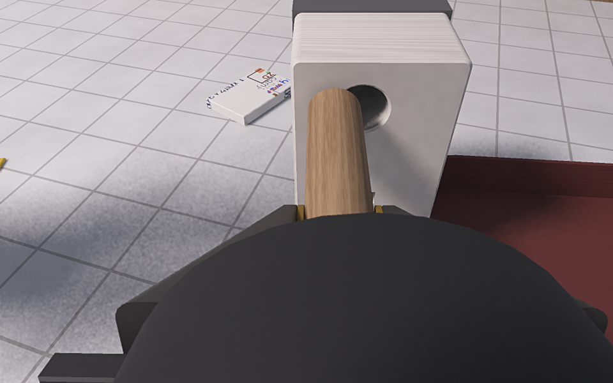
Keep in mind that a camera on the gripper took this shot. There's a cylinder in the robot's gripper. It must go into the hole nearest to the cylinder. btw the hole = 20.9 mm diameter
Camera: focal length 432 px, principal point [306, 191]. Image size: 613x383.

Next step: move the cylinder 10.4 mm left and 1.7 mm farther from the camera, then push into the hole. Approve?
Not yet. That move goes the wrong way. Shift the cylinder 10.4 mm right and 1.7 mm farther from the camera. Then slide it straight in.
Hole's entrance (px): [361, 110]
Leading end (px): [334, 111]
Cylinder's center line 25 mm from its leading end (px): [336, 152]
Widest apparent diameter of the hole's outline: 54 px
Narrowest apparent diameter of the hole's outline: 45 px
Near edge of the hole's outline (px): [359, 86]
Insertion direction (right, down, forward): [0.02, -0.70, 0.71]
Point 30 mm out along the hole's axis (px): [367, 160]
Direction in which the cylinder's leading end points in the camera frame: [0.02, -0.70, 0.71]
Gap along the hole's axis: 1.3 mm
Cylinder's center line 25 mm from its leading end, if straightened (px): [336, 152]
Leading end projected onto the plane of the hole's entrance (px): [334, 109]
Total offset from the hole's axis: 10.6 mm
